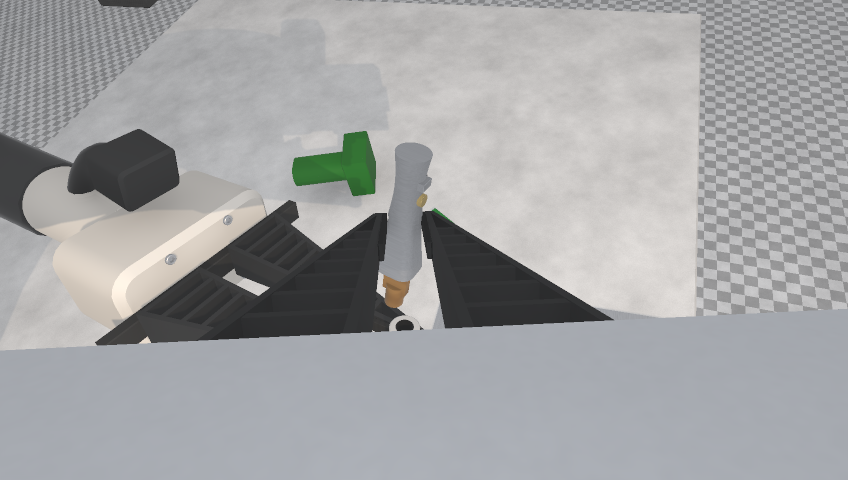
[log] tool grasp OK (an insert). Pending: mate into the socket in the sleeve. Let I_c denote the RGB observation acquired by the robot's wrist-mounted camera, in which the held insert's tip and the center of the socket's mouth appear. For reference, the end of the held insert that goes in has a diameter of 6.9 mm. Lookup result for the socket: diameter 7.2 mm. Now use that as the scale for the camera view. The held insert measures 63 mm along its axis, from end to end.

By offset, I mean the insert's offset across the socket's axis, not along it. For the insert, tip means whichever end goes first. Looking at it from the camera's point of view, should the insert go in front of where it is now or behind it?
behind

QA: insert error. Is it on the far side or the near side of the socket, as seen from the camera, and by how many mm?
Near side, 1 mm

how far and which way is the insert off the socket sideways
4 mm left

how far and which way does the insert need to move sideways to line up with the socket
4 mm right

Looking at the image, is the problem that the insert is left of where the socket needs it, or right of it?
It's left of it.

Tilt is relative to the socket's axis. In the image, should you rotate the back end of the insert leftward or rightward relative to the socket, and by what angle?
Leftward, 5°

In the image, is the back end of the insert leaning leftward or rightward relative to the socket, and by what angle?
Rightward, 5°

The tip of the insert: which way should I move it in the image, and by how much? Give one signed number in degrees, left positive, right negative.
-5°
